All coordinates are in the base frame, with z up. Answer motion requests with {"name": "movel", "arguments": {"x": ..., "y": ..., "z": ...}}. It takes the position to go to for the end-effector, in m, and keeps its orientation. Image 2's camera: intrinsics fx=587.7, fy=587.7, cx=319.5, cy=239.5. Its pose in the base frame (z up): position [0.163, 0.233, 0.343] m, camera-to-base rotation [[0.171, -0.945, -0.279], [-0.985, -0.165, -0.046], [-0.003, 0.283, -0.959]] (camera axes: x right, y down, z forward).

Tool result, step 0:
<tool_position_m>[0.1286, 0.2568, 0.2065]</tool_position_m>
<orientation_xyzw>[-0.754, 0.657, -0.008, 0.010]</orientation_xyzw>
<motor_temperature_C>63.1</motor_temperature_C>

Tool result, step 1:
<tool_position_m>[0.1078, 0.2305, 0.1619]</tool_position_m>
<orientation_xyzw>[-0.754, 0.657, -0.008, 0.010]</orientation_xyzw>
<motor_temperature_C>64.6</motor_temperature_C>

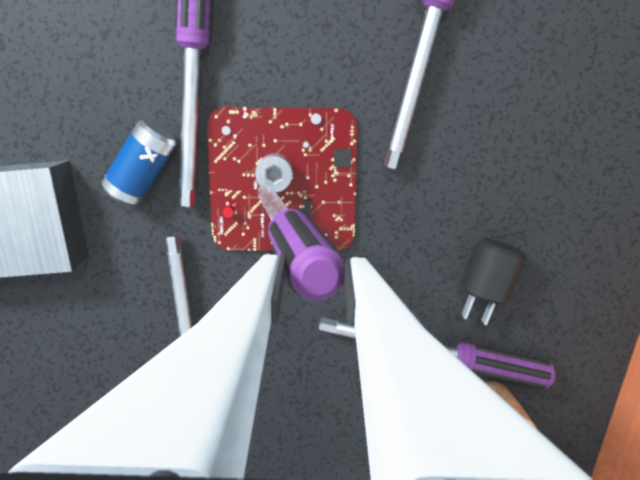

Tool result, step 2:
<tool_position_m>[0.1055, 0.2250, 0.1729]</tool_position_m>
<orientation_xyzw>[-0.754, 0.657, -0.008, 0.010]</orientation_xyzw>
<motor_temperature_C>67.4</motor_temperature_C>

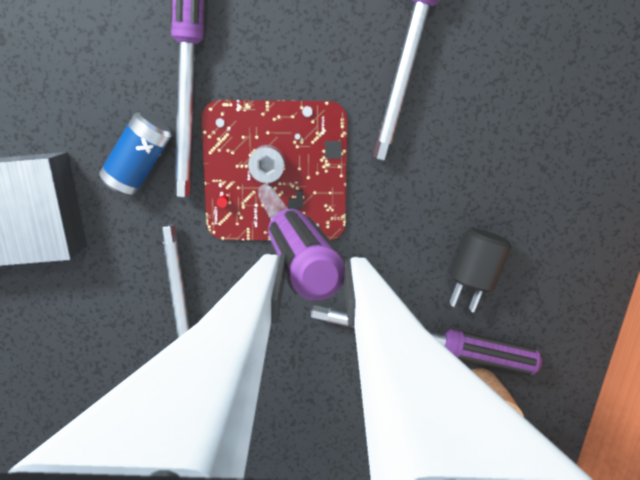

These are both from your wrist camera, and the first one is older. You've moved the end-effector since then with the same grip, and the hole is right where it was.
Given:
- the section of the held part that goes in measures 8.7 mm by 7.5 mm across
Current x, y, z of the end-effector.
[0.1055, 0.2250, 0.1729]

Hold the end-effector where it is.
{"name": "movel", "arguments": {"x": 0.1055, "y": 0.2250, "z": 0.1729}}
